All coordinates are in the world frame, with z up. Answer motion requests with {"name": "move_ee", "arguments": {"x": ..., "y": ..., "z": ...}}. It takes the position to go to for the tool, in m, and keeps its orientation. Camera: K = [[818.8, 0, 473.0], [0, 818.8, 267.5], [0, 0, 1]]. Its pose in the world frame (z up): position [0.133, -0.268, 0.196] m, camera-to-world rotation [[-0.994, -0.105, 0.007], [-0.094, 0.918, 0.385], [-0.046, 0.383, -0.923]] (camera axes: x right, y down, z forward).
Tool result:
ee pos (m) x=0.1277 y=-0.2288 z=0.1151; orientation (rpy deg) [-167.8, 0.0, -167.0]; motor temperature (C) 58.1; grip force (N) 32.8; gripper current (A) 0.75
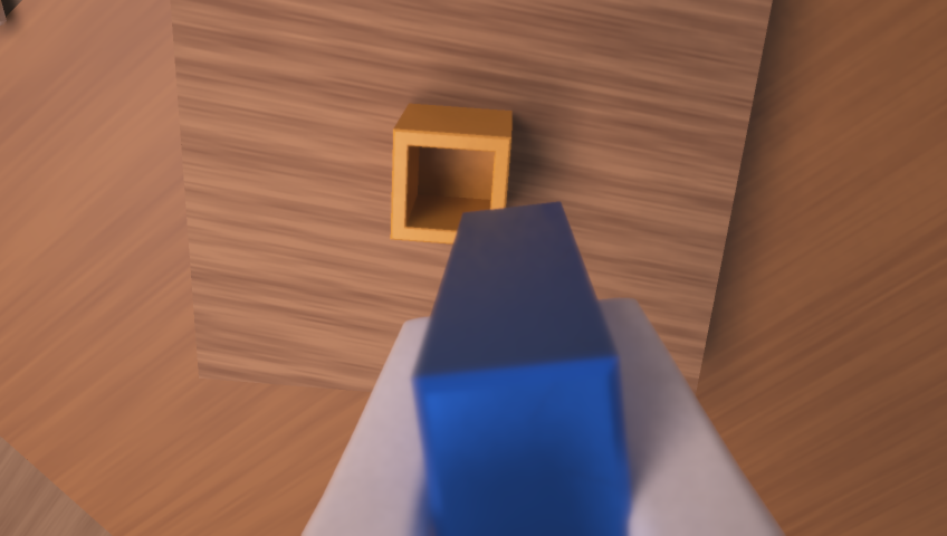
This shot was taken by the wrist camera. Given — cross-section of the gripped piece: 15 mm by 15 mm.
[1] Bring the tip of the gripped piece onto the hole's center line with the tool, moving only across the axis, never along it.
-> {"name": "move_ee", "arguments": {"x": 0.1405, "y": -0.2287, "z": 0.1151}}
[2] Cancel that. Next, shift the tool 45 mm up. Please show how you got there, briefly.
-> Now at x=0.1277 y=-0.2288 z=0.1151
Move by x=0.0000 y=0.0000 z=0.0450
x: 0.1277 + 0.0000 = 0.1277
y: -0.2288 + 0.0000 = -0.2288
z: 0.1151 + 0.0450 = 0.1601
Answer: {"name": "move_ee", "arguments": {"x": 0.1277, "y": -0.2288, "z": 0.1601}}
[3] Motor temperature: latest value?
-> 58.1 C
